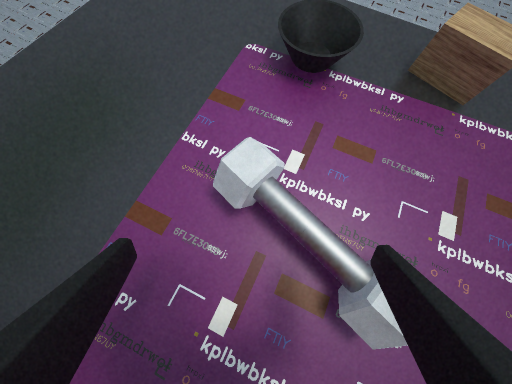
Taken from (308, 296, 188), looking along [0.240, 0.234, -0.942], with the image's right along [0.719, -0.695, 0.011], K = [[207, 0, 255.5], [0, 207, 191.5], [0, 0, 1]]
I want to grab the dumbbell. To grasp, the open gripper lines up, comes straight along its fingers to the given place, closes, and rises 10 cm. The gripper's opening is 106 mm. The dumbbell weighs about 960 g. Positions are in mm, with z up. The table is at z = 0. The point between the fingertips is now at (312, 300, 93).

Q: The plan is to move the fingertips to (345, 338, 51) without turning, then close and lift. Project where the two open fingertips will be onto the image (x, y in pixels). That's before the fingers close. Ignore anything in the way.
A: (176, 179) and (325, 183)

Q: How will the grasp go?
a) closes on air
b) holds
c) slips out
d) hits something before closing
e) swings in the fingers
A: c
